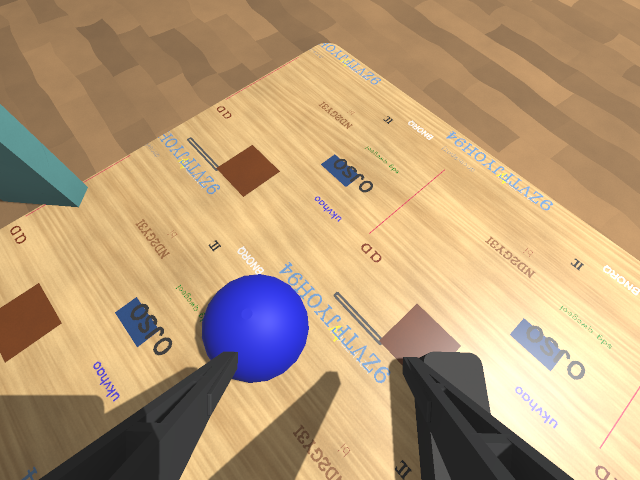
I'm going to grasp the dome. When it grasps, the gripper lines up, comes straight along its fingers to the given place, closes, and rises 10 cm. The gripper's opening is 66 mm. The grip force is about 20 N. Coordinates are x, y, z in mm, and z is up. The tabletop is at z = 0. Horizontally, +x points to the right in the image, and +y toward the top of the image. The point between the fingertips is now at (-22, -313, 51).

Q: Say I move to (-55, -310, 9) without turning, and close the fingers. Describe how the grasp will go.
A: It slips out as the fingers close.

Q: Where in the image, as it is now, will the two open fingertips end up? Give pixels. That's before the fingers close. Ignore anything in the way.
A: (190, 363) and (319, 367)
